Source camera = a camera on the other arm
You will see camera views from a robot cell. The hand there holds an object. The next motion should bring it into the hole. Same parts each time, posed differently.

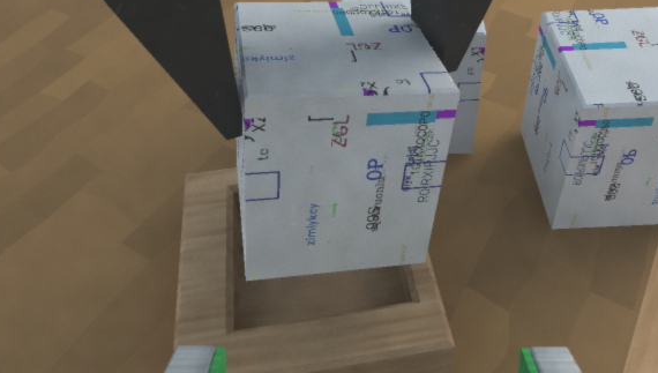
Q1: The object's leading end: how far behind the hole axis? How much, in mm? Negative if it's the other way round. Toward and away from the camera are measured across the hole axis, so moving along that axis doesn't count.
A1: 0
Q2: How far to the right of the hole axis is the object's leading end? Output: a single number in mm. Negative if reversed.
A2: 4
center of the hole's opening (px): (314, 238)
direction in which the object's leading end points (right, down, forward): [-0.10, 0.84, 0.53]
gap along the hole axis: 13 mm

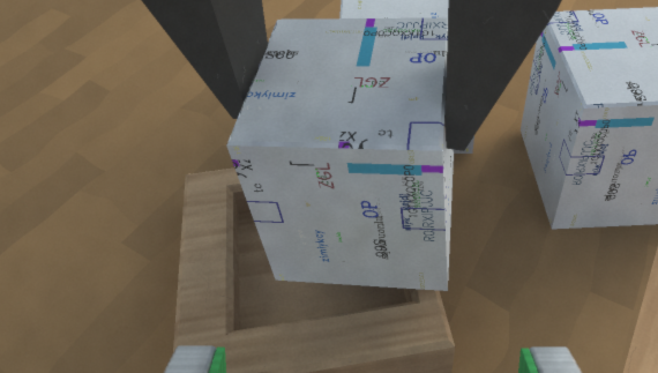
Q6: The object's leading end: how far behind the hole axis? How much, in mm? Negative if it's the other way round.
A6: 2
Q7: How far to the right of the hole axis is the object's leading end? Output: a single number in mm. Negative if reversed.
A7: 19
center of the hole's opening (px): (314, 238)
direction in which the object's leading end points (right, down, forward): [0.11, 0.74, 0.66]
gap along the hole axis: 7 mm

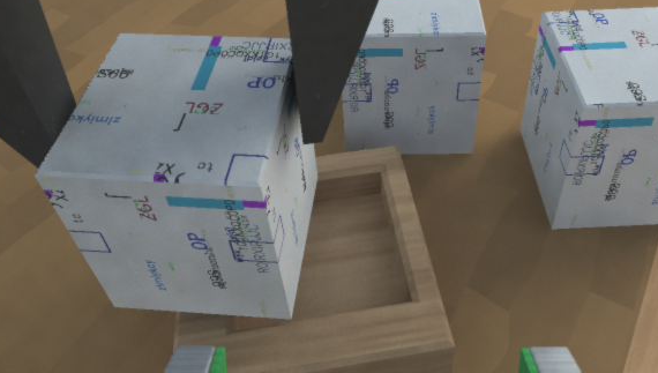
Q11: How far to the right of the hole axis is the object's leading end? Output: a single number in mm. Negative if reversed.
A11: -27
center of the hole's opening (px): (314, 238)
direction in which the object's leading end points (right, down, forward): [0.03, 0.73, 0.69]
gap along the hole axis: 9 mm

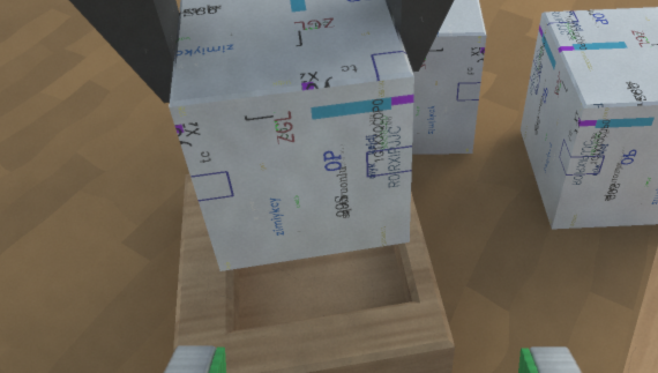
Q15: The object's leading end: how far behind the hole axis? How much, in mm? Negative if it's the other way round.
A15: 0
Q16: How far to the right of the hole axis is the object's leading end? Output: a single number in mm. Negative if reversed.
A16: 0
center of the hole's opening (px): (314, 238)
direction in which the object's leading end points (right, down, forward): [0.03, 0.75, 0.66]
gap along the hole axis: 25 mm

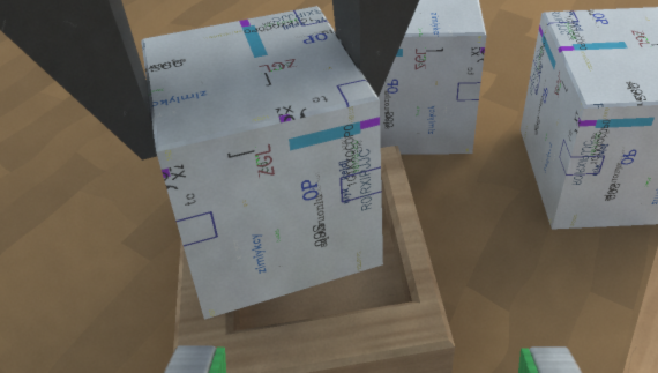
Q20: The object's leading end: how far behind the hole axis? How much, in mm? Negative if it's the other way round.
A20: -2
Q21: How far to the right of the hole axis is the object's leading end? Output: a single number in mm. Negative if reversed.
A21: -11
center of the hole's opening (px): (314, 238)
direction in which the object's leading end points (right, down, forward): [0.03, 0.82, 0.58]
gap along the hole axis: 11 mm

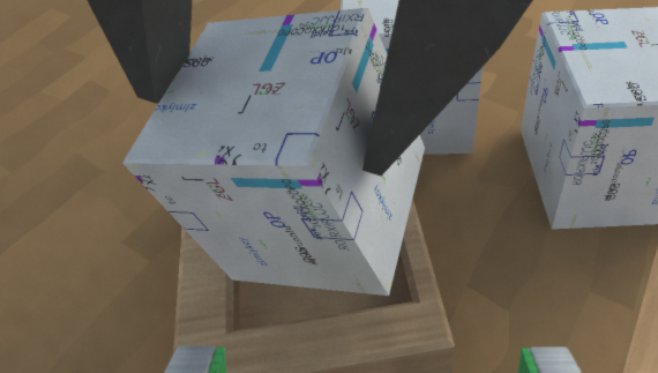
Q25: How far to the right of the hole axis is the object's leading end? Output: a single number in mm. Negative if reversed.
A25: 6
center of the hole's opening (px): (314, 238)
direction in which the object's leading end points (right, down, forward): [0.31, 0.68, 0.67]
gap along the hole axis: 12 mm

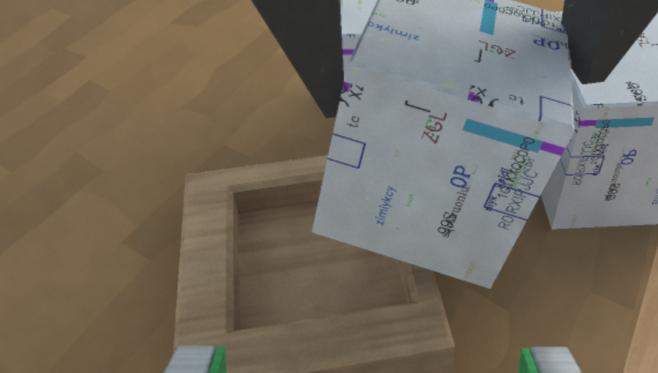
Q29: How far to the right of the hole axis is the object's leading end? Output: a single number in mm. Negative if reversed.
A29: 32
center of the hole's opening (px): (314, 238)
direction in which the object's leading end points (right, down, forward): [-0.19, 0.77, 0.61]
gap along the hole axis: 19 mm

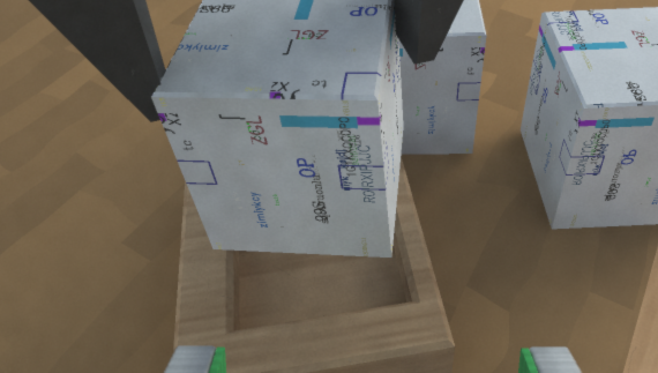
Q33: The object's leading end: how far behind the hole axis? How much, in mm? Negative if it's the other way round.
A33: 5
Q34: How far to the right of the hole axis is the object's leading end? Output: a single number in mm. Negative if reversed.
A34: 3
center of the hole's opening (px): (314, 238)
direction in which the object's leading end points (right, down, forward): [0.08, 0.74, 0.66]
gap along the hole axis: 21 mm
